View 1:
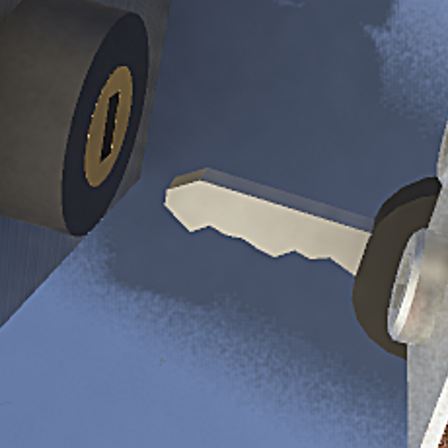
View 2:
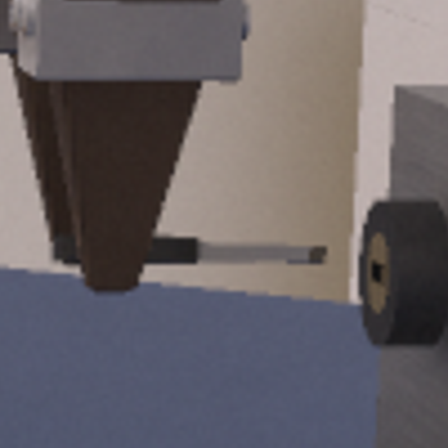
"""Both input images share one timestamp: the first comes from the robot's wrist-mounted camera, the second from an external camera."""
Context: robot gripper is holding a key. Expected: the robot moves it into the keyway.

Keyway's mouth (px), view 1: (109, 126)
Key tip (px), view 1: (170, 191)
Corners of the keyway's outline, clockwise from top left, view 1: (108, 97), (119, 89), (110, 153), (99, 163)
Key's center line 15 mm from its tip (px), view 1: (315, 236)
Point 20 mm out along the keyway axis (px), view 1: (304, 180)
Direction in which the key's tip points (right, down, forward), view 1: [-0.96, -0.30, 0.00]
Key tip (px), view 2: (324, 255)
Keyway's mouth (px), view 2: (378, 273)
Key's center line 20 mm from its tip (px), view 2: (195, 251)
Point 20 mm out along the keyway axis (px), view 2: (249, 273)
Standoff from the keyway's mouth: 7.5 mm
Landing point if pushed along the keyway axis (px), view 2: (371, 255)
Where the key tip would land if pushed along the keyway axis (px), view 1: (96, 170)
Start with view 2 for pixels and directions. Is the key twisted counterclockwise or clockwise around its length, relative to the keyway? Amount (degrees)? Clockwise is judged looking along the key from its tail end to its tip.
11 degrees counterclockwise
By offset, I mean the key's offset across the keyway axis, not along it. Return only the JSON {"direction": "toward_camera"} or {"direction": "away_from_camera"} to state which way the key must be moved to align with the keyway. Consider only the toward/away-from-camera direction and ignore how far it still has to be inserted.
{"direction": "toward_camera"}
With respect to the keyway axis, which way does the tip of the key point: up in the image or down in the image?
Down
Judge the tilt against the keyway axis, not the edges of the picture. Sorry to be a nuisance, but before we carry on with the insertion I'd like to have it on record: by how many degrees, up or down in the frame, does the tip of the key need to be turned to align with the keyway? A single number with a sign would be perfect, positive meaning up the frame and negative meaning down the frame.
+2°
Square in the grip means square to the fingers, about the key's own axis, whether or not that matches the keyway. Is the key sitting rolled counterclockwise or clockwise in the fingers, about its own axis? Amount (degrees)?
11 degrees counterclockwise
